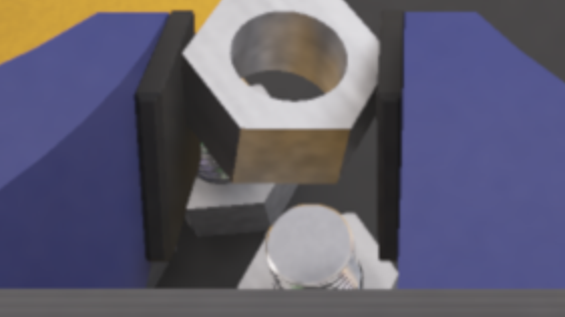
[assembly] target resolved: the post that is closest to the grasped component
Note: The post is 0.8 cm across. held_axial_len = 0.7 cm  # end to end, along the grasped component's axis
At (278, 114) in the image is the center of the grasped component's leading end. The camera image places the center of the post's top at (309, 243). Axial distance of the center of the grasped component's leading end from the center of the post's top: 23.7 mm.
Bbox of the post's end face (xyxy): [265, 203, 352, 284]
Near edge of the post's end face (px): (318, 283)
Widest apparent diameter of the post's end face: 88 px
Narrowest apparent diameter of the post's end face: 80 px
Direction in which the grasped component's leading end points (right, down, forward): [-0.18, 0.66, 0.73]
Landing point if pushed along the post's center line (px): (309, 242)

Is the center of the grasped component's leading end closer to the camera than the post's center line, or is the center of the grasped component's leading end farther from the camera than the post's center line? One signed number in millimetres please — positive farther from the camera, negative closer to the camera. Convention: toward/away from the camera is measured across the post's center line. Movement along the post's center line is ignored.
0.0

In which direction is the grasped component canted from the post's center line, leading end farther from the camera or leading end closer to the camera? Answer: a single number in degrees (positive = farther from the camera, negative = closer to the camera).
-7

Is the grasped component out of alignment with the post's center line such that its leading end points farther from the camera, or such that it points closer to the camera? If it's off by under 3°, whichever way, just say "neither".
Closer

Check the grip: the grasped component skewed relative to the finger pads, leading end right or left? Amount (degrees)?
Left, 10°

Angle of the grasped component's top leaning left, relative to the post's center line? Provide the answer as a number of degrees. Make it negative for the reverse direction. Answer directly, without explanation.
-15

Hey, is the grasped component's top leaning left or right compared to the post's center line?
Right
